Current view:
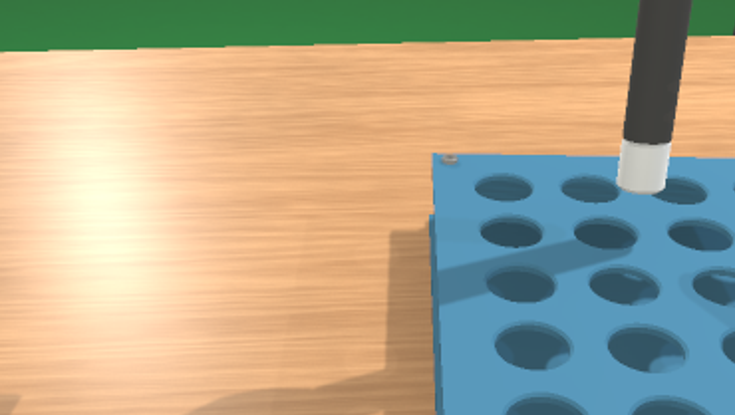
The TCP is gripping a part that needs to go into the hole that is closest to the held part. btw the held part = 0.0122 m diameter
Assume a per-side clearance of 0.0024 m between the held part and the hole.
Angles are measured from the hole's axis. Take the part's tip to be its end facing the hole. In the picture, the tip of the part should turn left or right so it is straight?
left
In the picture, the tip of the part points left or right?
right
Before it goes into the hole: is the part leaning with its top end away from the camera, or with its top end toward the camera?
away
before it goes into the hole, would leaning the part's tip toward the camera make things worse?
yes
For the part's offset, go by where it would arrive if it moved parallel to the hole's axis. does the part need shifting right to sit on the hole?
no
